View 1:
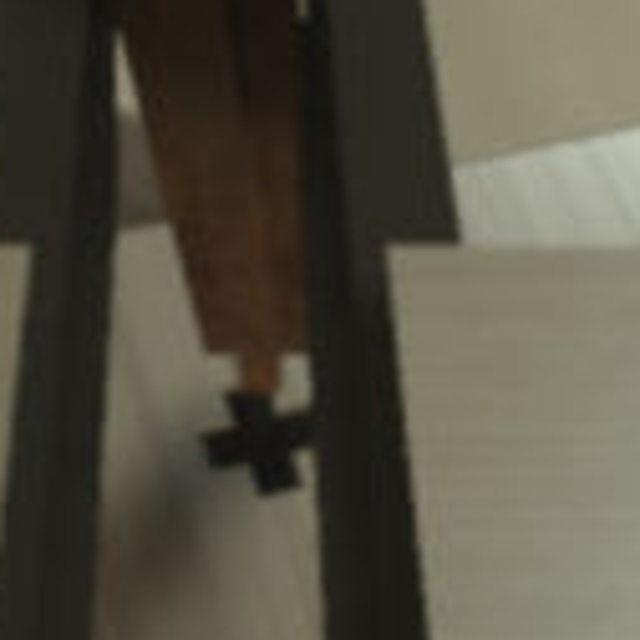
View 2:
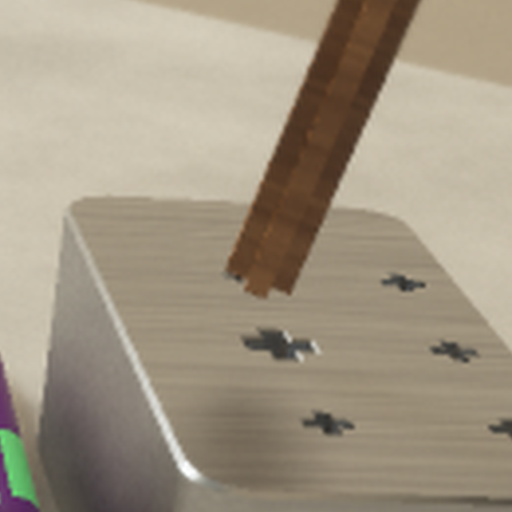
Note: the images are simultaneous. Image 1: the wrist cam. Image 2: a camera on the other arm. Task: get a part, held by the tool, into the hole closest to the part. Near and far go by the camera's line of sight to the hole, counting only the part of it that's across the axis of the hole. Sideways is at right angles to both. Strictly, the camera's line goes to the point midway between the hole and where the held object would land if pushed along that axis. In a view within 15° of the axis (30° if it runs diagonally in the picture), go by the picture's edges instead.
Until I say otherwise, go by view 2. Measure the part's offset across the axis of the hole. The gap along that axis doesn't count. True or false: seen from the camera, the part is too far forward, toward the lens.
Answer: True
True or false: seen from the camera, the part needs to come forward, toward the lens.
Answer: False
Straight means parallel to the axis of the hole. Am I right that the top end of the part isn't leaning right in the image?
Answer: No
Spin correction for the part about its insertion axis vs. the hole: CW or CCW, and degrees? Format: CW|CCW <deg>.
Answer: CCW 18
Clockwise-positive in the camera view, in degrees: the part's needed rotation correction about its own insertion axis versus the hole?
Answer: -18°
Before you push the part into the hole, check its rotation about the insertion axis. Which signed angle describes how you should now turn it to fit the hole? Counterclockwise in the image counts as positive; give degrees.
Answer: +18°
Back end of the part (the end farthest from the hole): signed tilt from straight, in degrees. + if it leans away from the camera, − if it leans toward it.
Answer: -13°
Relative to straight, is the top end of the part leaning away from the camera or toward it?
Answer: It leans 13 degrees toward the camera.
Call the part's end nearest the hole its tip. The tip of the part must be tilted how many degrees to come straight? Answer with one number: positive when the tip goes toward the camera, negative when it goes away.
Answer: +13°
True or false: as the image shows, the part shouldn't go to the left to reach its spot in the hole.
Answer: True
